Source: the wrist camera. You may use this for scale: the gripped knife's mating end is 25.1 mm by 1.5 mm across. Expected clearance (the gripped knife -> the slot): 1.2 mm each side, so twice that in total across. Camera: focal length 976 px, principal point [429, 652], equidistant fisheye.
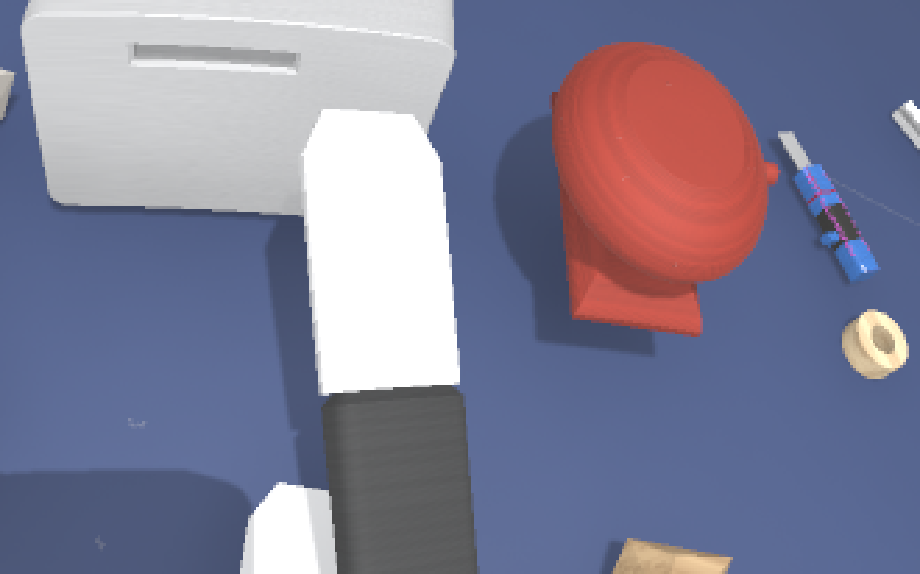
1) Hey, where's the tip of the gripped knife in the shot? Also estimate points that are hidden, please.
[368, 112]
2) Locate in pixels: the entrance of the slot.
[213, 58]
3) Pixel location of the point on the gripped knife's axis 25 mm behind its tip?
[381, 258]
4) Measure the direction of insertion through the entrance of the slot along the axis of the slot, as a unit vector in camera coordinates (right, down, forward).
[-0.02, -0.99, 0.16]
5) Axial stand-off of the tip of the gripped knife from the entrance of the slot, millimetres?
13.5 mm
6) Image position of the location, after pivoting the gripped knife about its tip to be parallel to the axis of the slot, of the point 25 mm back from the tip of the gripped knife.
[366, 235]
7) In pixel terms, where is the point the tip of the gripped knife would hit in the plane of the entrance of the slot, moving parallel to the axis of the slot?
[369, 55]
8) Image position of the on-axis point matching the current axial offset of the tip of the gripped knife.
[205, 115]
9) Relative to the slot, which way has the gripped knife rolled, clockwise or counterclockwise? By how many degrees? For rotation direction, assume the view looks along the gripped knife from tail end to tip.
18° clockwise
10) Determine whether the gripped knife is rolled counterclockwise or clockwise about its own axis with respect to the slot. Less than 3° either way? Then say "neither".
Clockwise
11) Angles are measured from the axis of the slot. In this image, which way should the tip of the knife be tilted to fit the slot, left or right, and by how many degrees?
Right, 8 degrees
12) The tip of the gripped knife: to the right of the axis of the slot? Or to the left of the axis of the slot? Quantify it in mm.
26.1 mm right
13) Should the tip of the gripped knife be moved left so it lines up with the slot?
Yes
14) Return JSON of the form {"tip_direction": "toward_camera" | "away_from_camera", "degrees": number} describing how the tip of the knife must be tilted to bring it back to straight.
{"tip_direction": "away_from_camera", "degrees": 23}
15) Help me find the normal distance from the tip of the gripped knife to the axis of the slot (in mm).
26.3
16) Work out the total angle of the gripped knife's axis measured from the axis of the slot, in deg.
24
